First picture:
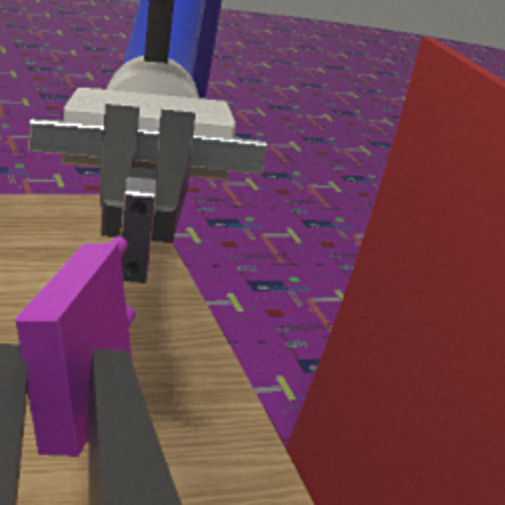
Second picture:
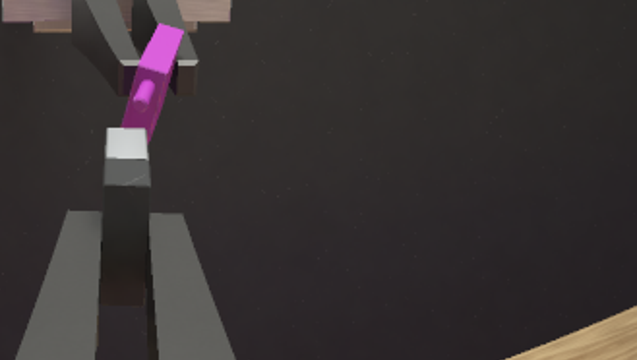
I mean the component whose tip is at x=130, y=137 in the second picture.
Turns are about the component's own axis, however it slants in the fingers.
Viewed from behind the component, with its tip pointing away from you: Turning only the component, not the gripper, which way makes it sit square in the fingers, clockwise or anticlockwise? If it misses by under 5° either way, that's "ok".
clockwise
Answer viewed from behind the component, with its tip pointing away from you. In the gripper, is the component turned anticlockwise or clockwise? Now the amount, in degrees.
12.2° anticlockwise
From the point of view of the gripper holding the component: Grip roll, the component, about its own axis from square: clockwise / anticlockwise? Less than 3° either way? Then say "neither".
anticlockwise
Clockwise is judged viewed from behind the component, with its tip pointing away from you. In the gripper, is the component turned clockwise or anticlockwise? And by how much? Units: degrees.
12.2° anticlockwise
